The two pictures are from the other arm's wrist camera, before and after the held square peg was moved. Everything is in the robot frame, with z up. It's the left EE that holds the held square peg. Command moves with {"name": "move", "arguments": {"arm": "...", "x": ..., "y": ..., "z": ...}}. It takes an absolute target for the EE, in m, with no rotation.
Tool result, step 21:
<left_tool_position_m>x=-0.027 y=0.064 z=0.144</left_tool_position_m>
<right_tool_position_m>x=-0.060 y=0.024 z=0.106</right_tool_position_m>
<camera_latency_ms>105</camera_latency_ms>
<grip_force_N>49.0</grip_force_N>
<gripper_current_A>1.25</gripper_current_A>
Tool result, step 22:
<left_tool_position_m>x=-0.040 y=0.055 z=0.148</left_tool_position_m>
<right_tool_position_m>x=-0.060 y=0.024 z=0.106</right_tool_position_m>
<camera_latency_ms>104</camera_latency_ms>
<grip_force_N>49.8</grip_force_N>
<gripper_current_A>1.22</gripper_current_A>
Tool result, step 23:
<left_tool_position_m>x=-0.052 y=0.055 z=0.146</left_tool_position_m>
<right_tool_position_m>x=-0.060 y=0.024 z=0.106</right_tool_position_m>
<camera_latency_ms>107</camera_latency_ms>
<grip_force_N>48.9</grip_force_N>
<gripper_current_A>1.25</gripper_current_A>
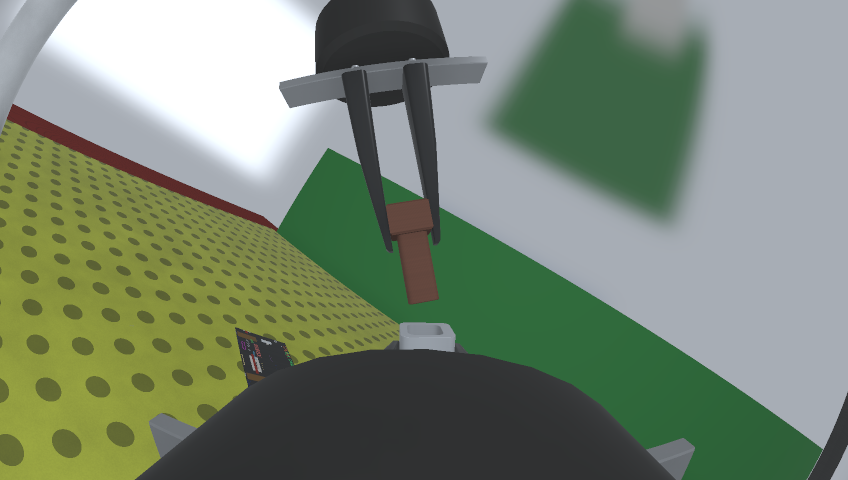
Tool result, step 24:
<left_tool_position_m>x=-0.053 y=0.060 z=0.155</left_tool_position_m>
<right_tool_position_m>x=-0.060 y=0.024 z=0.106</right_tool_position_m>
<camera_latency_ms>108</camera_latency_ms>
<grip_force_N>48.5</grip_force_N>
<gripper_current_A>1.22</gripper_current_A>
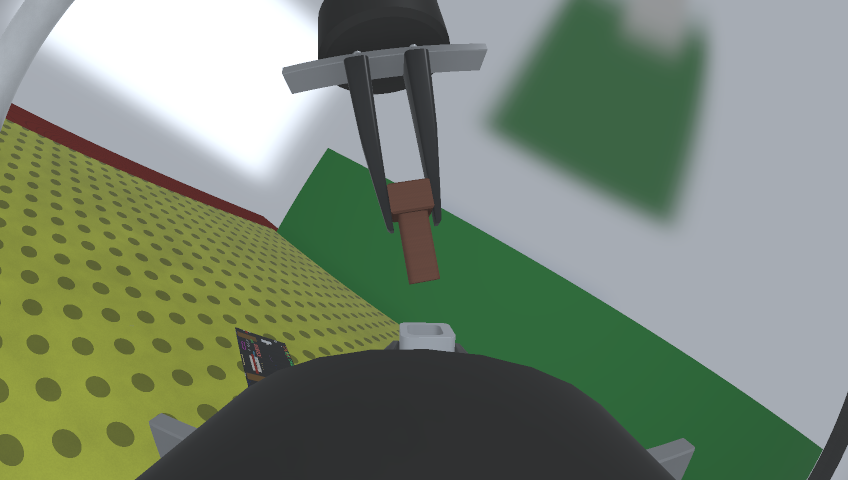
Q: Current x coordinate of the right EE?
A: -0.060
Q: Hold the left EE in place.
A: {"name": "move", "arguments": {"arm": "left", "x": -0.053, "y": 0.060, "z": 0.155}}
